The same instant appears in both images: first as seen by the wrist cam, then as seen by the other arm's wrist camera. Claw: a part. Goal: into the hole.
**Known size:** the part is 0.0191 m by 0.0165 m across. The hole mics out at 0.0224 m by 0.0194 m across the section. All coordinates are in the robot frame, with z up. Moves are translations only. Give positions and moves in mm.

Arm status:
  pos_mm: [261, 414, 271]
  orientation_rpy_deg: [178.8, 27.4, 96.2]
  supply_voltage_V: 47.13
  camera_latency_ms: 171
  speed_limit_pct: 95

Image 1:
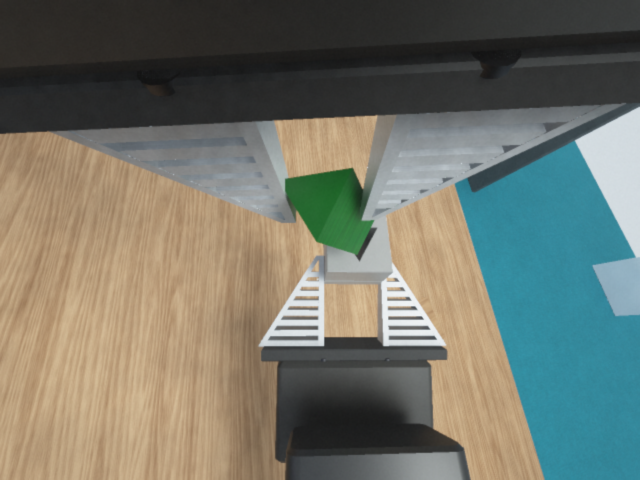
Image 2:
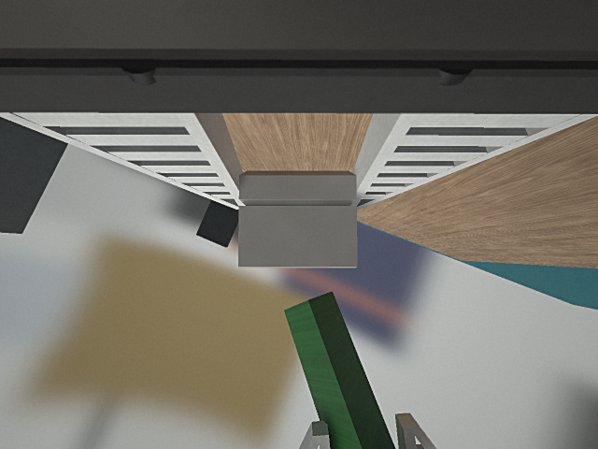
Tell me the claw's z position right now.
271 mm
